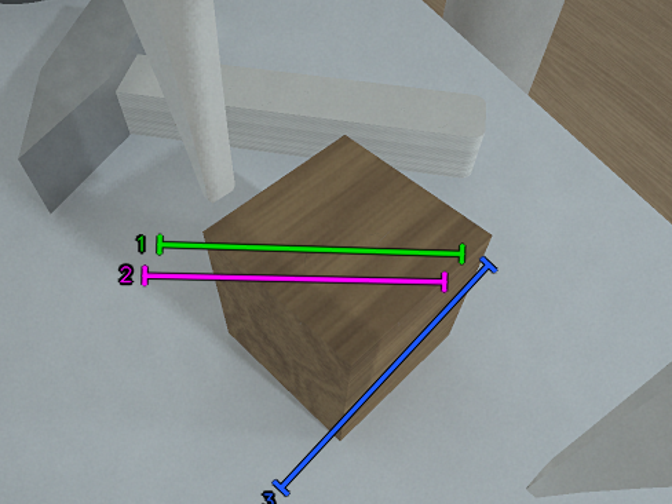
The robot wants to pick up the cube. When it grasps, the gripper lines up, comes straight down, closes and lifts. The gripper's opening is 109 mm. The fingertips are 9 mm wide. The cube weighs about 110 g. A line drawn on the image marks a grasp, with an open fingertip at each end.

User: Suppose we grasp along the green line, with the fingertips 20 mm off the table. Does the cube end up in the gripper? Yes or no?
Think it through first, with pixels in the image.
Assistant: Open fingertips: (159, 244) and (462, 253)
Way in: clear.
The fingers overlap it by 38 mm from their tips.
They meet a corner or a slope.
That's too steep for friction to hold.
Answer: No
